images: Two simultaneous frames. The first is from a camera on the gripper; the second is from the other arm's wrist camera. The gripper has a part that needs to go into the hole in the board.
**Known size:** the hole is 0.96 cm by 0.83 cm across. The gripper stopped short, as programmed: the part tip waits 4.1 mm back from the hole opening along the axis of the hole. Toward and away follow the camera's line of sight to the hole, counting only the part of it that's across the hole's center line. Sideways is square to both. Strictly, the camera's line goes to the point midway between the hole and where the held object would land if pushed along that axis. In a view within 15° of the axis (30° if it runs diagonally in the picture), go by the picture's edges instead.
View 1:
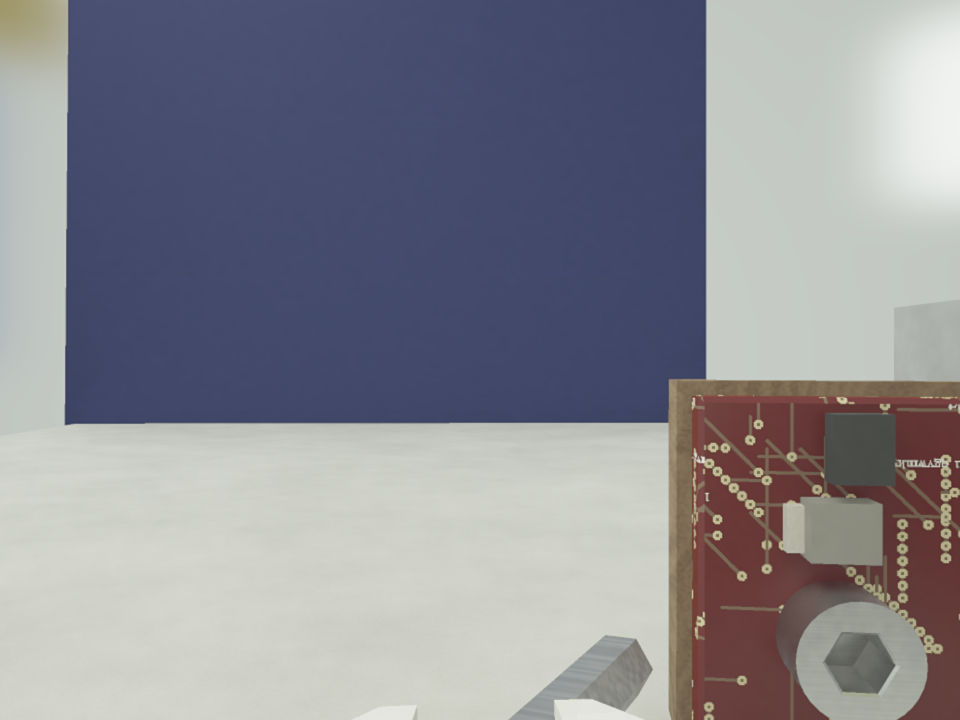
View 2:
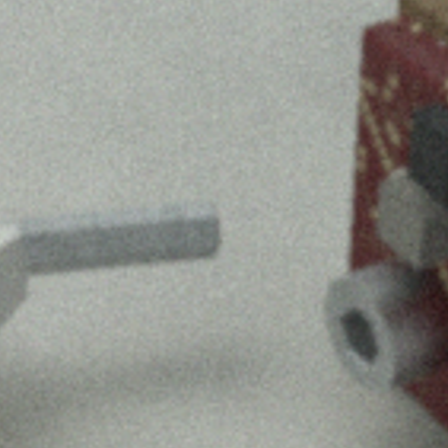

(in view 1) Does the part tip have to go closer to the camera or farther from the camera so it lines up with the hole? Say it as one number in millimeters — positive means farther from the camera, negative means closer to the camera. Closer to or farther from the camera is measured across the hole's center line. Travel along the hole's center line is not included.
+16.2

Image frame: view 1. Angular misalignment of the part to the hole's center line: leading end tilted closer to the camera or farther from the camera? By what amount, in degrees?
11 degrees farther

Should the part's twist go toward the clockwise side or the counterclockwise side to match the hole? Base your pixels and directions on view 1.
clockwise
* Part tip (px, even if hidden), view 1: (622, 663)
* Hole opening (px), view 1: (861, 664)
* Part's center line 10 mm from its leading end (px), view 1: (599, 687)
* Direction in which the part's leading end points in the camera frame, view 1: [0.46, 0.02, 0.89]
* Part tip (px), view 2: (216, 229)
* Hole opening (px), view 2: (358, 336)
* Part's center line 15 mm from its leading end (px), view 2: (122, 238)
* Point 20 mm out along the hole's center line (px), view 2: (241, 381)
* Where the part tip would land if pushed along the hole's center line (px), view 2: (238, 221)
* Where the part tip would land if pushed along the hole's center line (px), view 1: (621, 653)
